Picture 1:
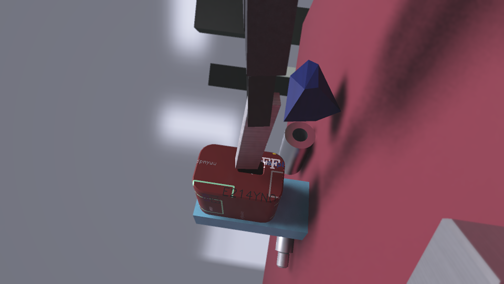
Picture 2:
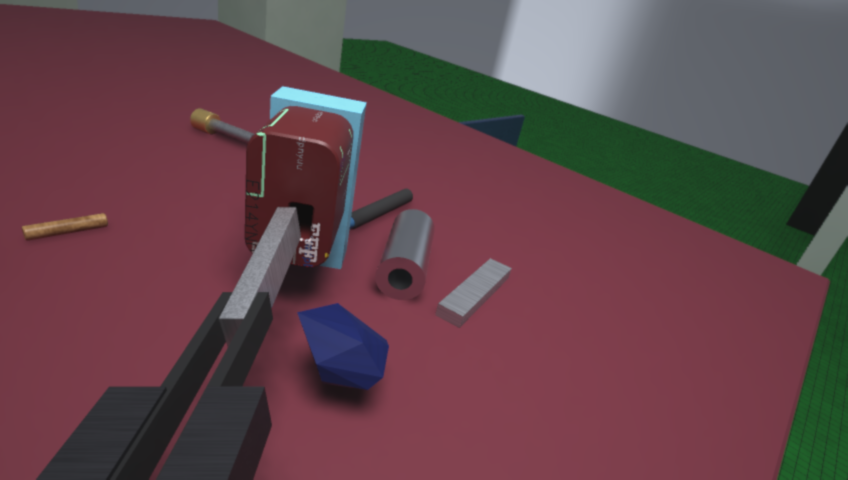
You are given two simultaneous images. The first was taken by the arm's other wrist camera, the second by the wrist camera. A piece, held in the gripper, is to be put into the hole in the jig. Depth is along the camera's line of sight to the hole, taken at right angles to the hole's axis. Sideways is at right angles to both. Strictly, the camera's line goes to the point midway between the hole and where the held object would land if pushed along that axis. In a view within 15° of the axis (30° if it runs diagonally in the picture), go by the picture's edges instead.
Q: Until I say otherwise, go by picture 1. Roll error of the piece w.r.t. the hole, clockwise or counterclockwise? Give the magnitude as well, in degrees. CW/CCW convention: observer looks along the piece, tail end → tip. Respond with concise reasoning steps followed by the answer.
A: Across its tip, its midline runs from (235, 163) to (257, 163)
Matched to the hole, that would run from (235, 161) to (257, 165)
So it's rolled about 11° counterclockwise
Final answer: counterclockwise, 11°
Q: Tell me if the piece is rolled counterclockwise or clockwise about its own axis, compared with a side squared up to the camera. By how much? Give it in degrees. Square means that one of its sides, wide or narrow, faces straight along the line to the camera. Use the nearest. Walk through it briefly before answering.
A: Across its tip, its midline runs from (235, 163) to (257, 163)
Square to the camera, that would run from (235, 160) to (257, 166)
So it's rolled about 16° counterclockwise
Final answer: counterclockwise, 16°
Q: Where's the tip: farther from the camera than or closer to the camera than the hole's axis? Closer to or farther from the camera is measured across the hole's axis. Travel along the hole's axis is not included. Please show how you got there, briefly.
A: Picture 1: tip at (246, 163), hole at (251, 166)
Picture 2: tip at (289, 222), hole at (300, 221)
Let g be the gap along the axis, d the offset away from picture 1's camera, and s the offset to the right in picture 1
s ≈ -3.3 mm
In picture 1 it looks 1.5 mm out along the axis: 0.47 g + 0.88 d + 0.02 s = 1.5
In picture 2 it looks 2.1 mm out along the axis: 0.5 g - 0.34 d + 0.8 s = 2.1
Solving: g = 7.8 mm, d = -2.4 mm
Final answer: closer
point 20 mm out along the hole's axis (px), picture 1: (252, 150)
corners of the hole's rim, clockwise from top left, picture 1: (240, 158), (264, 161), (262, 174), (237, 171)
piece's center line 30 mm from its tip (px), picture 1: (253, 137)
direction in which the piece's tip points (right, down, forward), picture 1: [-0.15, 0.53, 0.83]
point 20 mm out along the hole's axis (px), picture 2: (288, 245)
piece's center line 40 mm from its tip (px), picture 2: (259, 287)
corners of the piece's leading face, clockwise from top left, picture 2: (277, 207), (296, 207), (301, 237), (282, 237)
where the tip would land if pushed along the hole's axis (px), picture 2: (293, 214)
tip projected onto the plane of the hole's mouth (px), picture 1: (246, 169)
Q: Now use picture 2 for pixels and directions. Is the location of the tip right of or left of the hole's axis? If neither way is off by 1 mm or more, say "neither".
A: left
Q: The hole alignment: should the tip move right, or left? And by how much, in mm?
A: right, 3.6 mm
